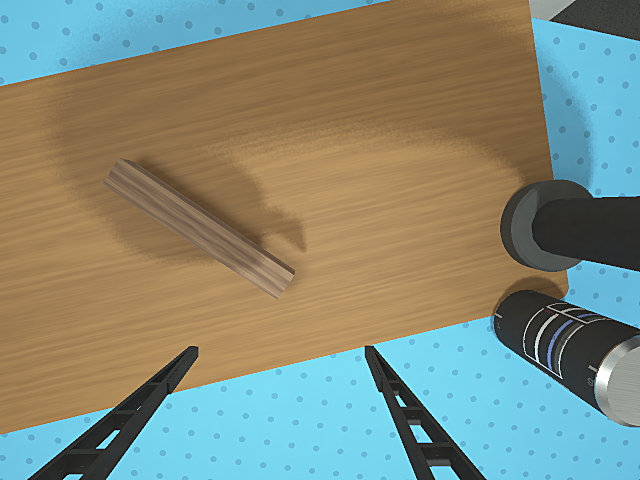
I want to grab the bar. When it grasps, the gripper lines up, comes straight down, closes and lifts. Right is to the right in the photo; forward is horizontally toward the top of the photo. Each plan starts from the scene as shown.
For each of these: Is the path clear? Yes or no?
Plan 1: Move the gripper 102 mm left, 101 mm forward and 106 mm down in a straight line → Yes
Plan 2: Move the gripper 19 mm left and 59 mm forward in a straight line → Yes
